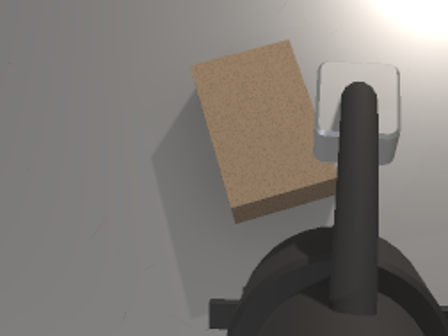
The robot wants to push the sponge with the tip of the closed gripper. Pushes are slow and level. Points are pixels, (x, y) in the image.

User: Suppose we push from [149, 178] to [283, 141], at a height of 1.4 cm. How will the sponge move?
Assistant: It slides, and turns counterclockwise by about 40° (seen from above).
